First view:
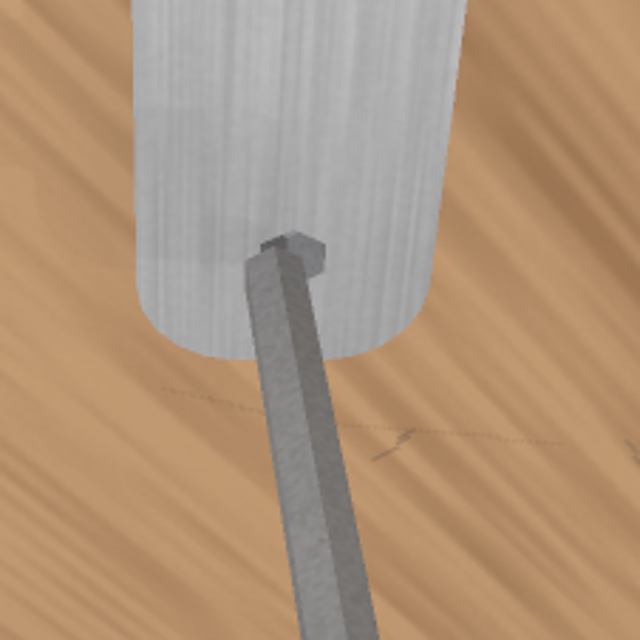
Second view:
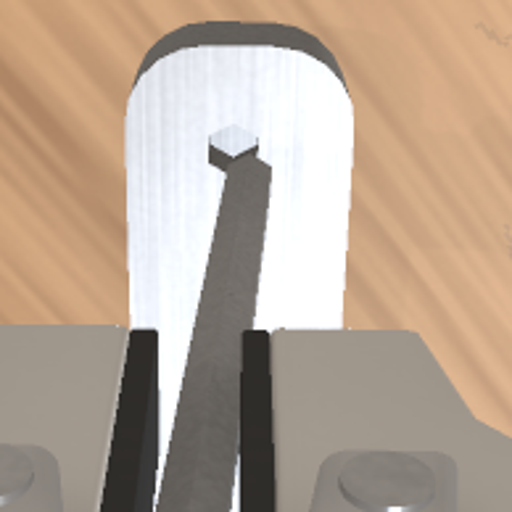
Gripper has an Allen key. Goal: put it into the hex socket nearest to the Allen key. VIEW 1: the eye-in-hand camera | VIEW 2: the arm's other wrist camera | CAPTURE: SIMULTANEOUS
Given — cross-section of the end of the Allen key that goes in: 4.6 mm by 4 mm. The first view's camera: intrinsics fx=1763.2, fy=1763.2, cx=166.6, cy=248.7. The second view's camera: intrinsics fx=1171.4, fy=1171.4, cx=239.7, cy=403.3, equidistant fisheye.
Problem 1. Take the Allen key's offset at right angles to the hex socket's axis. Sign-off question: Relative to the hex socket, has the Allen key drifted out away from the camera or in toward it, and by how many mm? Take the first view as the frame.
In toward the camera, 2 mm
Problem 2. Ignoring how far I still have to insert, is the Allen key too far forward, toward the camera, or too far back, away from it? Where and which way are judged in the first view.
It's too far forward.
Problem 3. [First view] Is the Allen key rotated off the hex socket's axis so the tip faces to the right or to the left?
left
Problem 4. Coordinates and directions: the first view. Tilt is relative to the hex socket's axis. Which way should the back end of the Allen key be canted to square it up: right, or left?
It should be canted left.
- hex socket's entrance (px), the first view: [292, 258]
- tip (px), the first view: [272, 269]
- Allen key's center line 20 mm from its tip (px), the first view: [310, 476]
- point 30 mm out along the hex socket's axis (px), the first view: [320, 592]
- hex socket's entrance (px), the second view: [233, 150]
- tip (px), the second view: [249, 175]
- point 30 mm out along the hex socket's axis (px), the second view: [229, 293]
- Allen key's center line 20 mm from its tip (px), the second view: [233, 275]
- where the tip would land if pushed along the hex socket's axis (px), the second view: [249, 164]
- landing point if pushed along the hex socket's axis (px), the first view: [271, 242]
